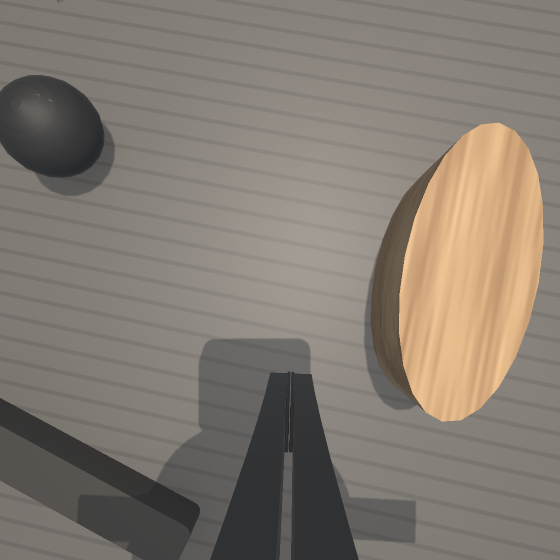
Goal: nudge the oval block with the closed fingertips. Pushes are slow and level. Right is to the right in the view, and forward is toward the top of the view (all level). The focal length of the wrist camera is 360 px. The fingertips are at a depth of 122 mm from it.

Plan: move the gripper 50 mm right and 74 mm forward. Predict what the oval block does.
It slides, and turns clockwise by about 10° (seen from above).

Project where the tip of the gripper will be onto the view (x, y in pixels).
(434, 174)

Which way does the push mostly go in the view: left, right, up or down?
up

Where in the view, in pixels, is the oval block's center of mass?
(443, 273)
